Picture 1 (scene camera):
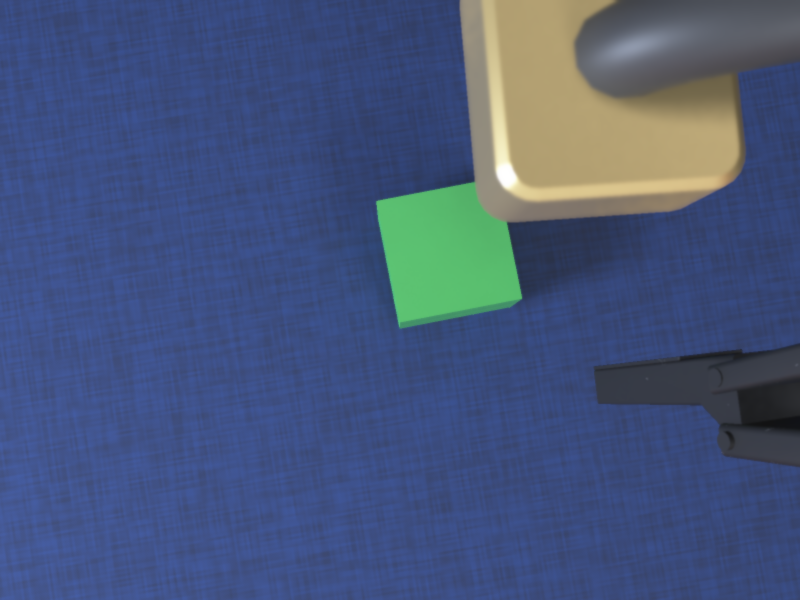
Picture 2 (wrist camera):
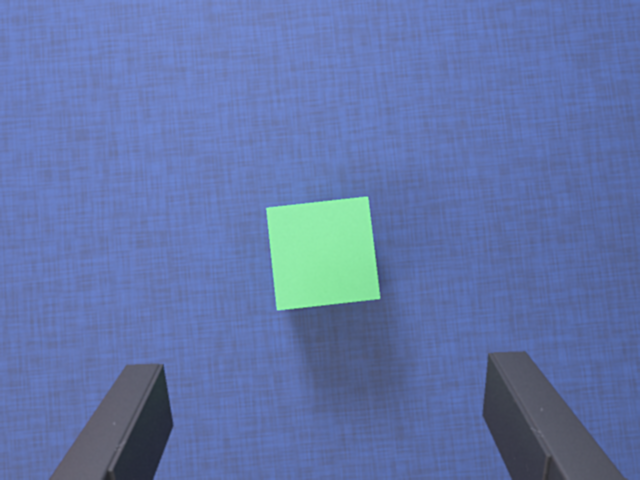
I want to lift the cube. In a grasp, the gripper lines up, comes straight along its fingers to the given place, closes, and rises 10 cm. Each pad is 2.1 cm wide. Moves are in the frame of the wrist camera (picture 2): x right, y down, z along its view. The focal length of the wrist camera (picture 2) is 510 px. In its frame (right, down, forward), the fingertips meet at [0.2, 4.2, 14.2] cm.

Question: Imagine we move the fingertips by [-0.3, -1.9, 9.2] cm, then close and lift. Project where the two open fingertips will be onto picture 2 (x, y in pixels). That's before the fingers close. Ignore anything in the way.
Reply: [221, 292] and [413, 285]

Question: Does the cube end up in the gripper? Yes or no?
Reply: Yes

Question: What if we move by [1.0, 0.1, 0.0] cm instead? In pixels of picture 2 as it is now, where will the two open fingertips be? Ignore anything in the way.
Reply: [205, 400] and [521, 389]

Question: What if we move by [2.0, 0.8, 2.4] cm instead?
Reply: [251, 397] and [520, 388]

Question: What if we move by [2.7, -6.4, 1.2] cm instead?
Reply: [271, 173] and [562, 162]

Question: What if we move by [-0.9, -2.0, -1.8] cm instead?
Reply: [111, 337] and [472, 324]

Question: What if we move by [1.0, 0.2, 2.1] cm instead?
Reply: [218, 380] and [494, 371]
